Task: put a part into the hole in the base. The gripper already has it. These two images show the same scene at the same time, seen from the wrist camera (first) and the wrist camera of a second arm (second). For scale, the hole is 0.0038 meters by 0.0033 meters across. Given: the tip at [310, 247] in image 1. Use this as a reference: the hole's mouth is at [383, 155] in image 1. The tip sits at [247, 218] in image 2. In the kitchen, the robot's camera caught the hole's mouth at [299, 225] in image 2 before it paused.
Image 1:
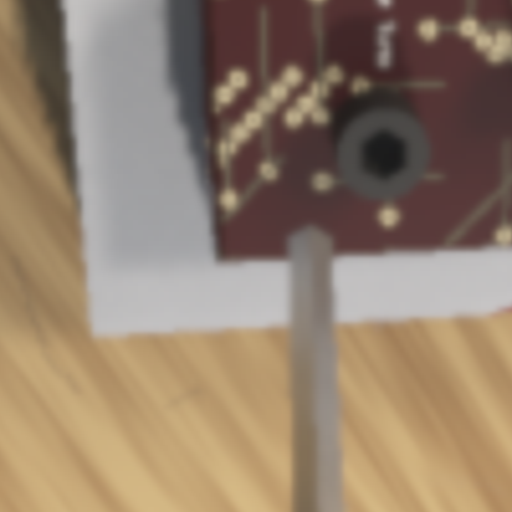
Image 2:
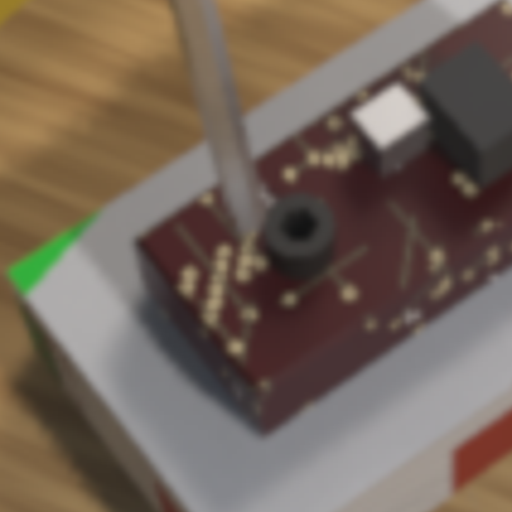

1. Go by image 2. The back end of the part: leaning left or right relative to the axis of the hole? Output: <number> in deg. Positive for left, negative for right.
2.5
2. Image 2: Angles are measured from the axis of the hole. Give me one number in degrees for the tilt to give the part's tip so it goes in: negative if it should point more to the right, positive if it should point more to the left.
+2.5°
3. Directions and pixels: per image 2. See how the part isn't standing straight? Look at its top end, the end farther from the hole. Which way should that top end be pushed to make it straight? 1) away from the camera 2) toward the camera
1
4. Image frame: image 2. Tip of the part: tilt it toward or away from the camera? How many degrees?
Toward, 4.4°
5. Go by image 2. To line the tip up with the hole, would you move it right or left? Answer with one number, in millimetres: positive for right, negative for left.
4.3
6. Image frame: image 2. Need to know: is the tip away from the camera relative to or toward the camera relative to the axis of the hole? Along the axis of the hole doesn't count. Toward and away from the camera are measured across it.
toward
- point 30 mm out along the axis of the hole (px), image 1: [442, 332]
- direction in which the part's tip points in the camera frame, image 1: [-0.02, -0.60, 0.80]
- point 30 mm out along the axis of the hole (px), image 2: [281, 49]
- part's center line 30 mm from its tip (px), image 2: [206, 59]
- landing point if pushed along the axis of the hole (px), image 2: [256, 277]
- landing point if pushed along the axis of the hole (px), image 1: [295, 186]
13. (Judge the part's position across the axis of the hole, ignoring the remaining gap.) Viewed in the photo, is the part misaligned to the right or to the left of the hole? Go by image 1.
Left
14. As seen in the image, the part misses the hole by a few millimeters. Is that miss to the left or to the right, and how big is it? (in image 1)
To the left, 6.3 mm
